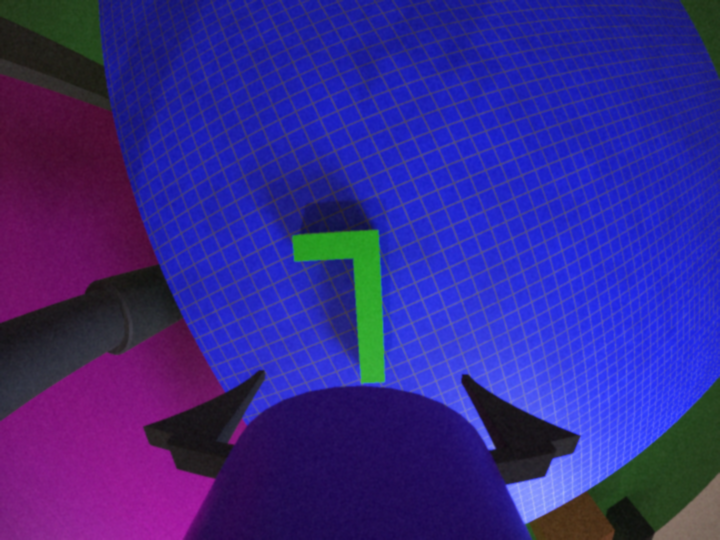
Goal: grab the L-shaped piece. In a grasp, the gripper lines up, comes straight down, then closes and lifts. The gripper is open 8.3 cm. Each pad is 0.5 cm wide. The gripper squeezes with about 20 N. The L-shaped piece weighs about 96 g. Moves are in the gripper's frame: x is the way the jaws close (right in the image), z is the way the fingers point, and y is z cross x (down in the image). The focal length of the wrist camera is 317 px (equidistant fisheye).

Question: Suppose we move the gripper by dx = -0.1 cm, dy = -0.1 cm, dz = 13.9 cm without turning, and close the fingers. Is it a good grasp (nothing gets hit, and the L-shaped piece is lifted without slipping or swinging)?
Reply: Yes.
